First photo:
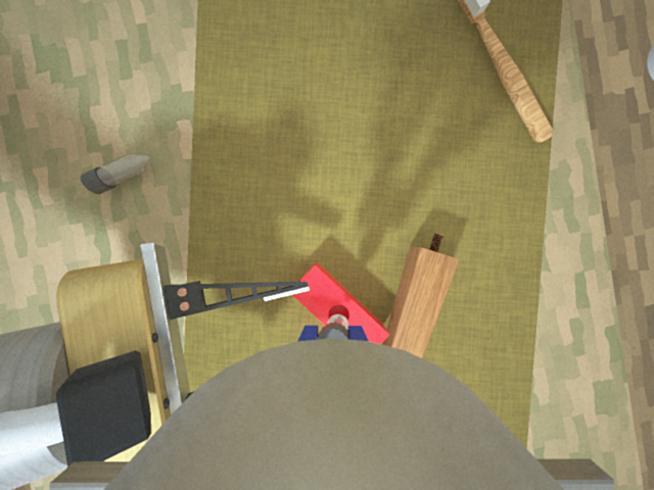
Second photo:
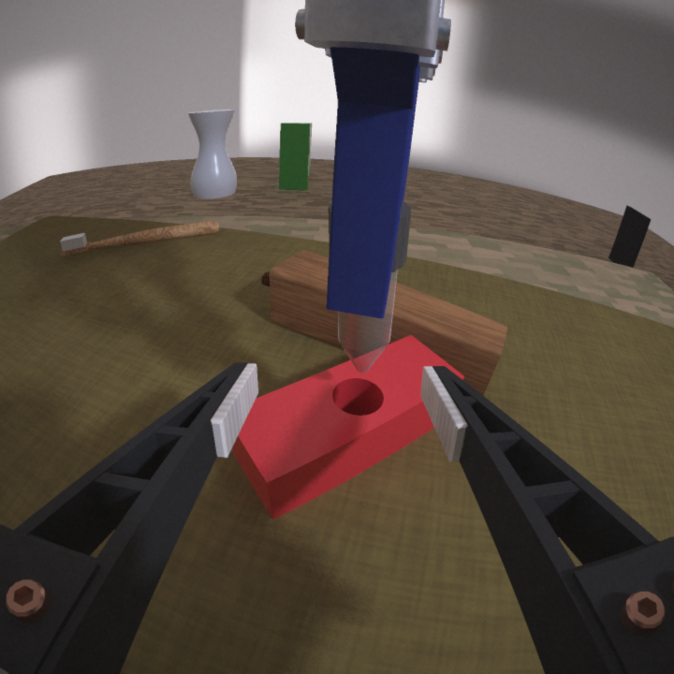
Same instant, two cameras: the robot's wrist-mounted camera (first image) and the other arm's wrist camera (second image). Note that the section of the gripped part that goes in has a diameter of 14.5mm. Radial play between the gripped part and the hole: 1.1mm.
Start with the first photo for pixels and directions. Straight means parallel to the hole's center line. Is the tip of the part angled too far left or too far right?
Too far right

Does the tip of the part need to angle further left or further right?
Further left

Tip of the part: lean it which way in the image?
Left

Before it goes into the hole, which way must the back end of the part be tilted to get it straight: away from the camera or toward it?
The back end must be tilted 4° away from the camera.

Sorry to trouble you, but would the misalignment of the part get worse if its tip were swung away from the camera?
Yes

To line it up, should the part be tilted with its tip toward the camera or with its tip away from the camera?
Tilt it 4° with its tip toward the camera.
